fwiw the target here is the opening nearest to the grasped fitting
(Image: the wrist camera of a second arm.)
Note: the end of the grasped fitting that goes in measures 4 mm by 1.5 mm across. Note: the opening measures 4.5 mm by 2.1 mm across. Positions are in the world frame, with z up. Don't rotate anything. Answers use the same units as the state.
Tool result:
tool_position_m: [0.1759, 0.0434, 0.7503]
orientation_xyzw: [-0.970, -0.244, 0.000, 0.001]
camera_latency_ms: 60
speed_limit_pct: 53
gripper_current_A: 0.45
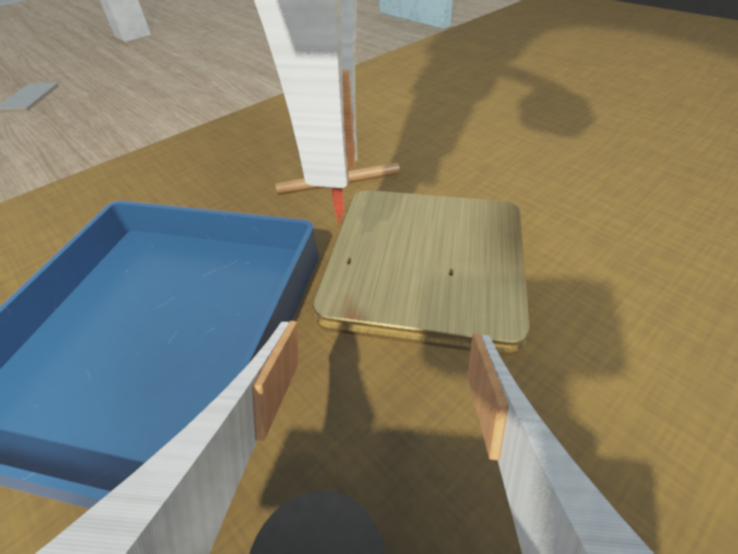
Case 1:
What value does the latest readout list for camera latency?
60 ms

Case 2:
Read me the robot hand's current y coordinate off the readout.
0.0434 m

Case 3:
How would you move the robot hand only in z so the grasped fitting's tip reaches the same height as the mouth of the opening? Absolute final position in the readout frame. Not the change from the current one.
[0.1759, 0.0434, 0.7259]
